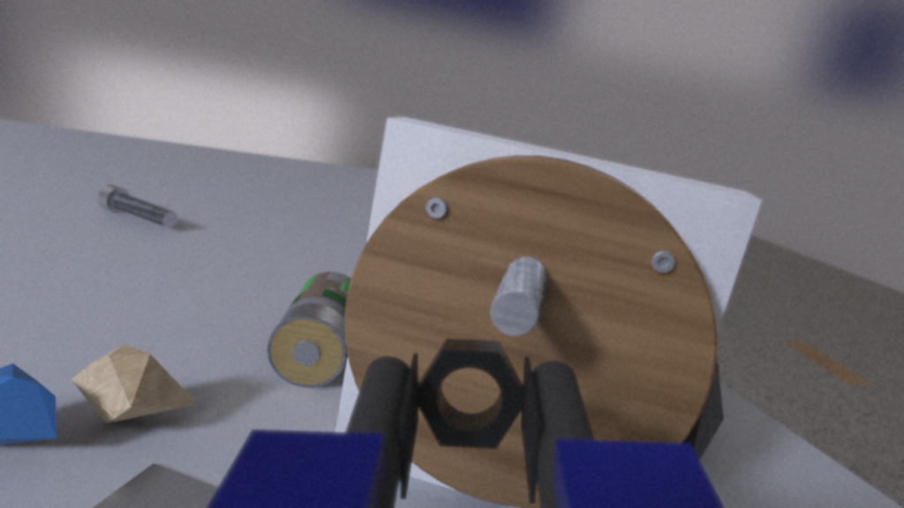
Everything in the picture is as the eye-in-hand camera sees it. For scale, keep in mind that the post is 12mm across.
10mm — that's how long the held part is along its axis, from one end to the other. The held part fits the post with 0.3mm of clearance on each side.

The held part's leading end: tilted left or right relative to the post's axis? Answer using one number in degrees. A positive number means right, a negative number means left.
-5
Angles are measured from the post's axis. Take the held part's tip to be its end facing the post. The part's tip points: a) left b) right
a
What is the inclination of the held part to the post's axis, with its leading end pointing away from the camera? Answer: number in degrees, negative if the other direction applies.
+11
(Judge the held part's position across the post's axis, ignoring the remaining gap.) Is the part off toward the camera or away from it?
away
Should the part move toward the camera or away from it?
toward
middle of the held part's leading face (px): (471, 384)
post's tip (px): (514, 314)
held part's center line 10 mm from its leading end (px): (469, 399)
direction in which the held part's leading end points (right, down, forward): [0.06, -0.08, 1.00]
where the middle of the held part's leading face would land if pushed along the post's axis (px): (486, 346)
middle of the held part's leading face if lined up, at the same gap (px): (502, 347)
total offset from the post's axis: 10.8 mm
